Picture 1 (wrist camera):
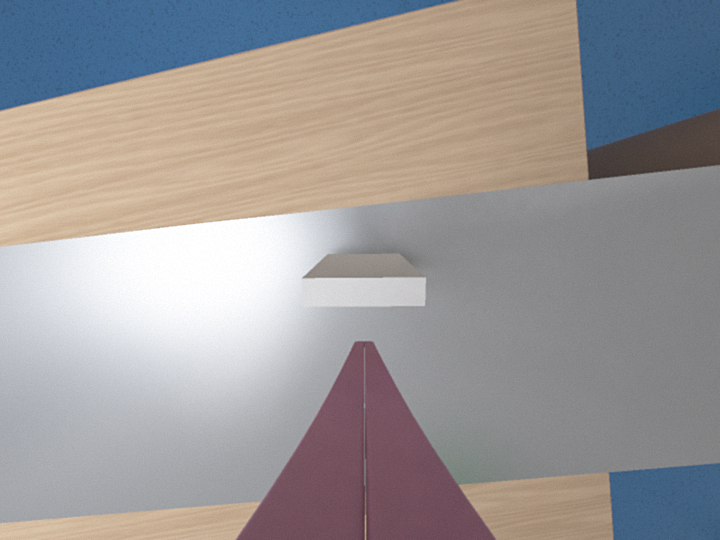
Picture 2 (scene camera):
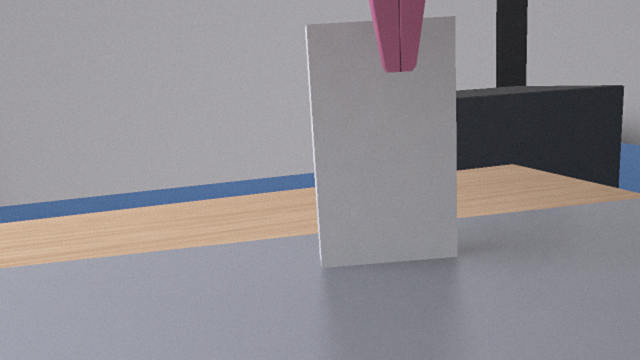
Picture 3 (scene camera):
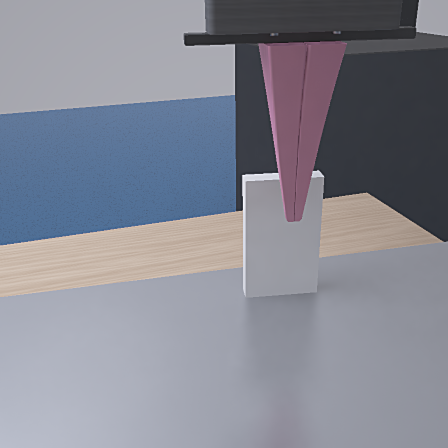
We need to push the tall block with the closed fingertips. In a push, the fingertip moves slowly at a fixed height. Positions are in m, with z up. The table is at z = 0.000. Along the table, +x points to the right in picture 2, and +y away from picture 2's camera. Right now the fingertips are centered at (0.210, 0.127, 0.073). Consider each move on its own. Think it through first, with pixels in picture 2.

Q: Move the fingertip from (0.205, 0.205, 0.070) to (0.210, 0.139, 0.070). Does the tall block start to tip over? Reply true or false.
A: Center of mass: (382, 144)
Path: (363, 81) to (392, 80)
The push is 0.070 m up, and the edge of the base is 0.006 m past the center of mass.
Tipping takes table friction over about 0.1, and most tables have more.
Answer: true

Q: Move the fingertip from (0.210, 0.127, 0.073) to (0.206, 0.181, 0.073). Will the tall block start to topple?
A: Center of mass: (382, 144)
Path: (399, 72) to (370, 74)
The push is 0.073 m up, and the edge of the base is 0.006 m past the center of mass.
Tipping takes table friction over about 0.1, and most tables have more.
Answer: Yes
